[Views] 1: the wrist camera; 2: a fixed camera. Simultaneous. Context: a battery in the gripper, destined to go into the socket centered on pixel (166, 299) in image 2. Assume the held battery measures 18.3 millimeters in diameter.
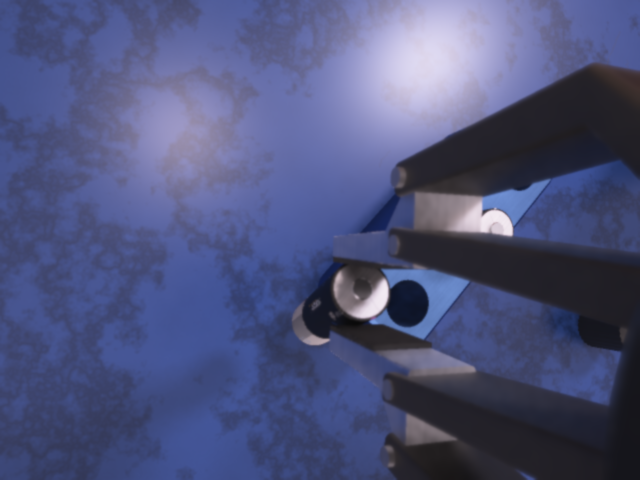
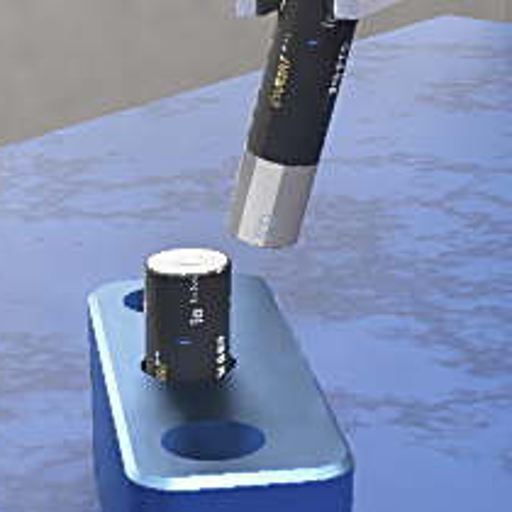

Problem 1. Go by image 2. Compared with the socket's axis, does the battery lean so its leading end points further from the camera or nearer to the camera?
further
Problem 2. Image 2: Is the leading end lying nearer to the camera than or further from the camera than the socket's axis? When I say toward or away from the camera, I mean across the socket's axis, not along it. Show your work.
Image 2: leading end at x=261, y=233, socket at x=166, y=299
Image 1: leading end at x=314, y=322, socket at x=407, y=303
Let g be the gap along the axis, d the offset away from image 2's camera, and s the offset to the right in image 2
s ≈ 22.5 mm
In image 2 it looks 15.2 mm out along the axis: 0.95 g + 0.32 d - 0.01 s = 15.2
In image 1 it looks -36.0 mm out along the axis: 0.45 g - 0.6 d - 0.66 s = -36.0
Solving: g = 3.5 mm, d = 37.9 mm
=> further
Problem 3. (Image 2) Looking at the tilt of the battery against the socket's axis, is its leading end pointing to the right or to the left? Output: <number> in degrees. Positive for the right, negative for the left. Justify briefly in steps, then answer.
Leading end at x=261, y=233
50 mm back along its center line: x=313, y=32
If it were straight, that would be at x=263, y=23
The difference has a component of 49.4 px to the right
At about 4.35 px/mm, that's 49.4 / 4.35 = 11.4 mm
Its tail end leans asin(11.4 / 50) = 13° that way, so its leading end points to the left
=> -13
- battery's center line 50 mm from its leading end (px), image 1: x=347, y=299
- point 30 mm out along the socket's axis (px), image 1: x=443, y=308
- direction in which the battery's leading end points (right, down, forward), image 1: [-0.23, 0.29, 0.93]
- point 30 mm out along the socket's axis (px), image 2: x=165, y=171
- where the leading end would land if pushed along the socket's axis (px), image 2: x=261, y=246
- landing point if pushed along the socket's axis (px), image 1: x=311, y=321
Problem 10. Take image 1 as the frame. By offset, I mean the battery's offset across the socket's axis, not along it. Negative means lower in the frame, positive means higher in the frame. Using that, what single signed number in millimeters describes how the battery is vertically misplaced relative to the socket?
-15.4 mm
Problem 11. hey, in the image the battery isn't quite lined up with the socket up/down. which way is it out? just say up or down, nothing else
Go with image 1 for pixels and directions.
down
